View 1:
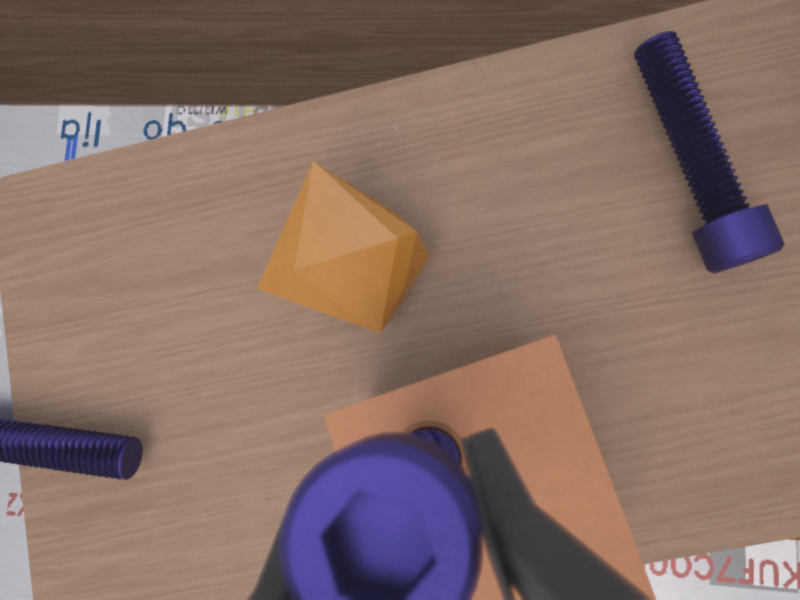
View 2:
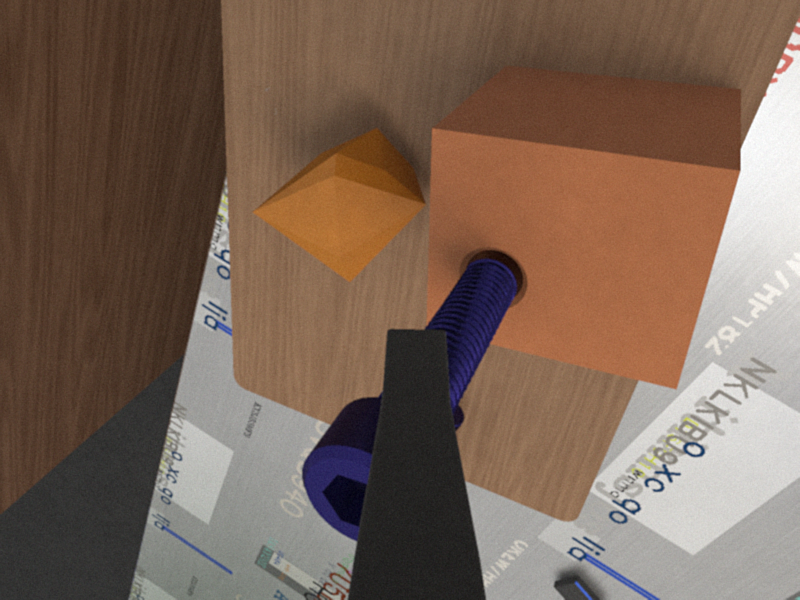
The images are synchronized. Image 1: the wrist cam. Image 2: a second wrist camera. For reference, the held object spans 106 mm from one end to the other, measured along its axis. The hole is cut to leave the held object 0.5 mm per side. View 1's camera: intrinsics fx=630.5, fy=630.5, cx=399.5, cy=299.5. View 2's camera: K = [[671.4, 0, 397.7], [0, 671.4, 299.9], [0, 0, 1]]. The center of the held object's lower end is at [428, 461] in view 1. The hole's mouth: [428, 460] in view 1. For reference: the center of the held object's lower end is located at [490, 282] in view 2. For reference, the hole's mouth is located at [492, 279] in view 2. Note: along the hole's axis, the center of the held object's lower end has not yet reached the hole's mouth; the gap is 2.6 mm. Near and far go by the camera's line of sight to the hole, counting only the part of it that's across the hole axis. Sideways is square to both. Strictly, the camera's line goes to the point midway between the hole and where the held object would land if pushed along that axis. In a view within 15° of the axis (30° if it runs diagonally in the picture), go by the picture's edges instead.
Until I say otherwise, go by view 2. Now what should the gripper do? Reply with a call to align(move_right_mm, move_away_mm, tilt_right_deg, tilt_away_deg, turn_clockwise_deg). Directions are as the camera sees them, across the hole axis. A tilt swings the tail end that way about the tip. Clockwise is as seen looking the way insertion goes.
align(0.0, 0.0, 0, 0, 0)
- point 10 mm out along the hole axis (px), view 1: [426, 464]
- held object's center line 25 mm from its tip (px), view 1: [422, 472]
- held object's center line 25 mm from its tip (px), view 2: [467, 319]
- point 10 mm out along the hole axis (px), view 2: [484, 292]
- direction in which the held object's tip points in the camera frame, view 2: [0.39, -0.50, 0.77]
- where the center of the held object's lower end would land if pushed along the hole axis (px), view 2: [492, 279]
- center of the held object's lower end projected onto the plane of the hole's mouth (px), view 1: [429, 460]
